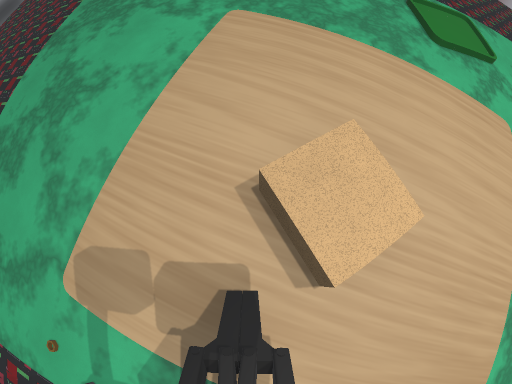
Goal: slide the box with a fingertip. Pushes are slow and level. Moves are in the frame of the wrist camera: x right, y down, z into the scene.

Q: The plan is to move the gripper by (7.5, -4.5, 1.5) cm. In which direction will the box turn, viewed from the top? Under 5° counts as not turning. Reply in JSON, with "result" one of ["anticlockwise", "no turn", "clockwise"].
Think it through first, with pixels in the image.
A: The push goes from (242, 298) to (354, 222).
In the image, it goes mostly right.
The center of mass is at (339, 202). Projected to the push's height, it's at (336, 205).
The push's line passes below the center of mass.
Pushing right, below the center of mass, turns it counterclockwise.
Answer: {"result": "anticlockwise"}

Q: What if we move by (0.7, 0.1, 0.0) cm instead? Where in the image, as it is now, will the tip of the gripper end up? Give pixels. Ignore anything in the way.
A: (254, 300)

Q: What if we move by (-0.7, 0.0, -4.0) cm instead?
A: (224, 329)

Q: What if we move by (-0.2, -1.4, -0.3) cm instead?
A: (238, 279)
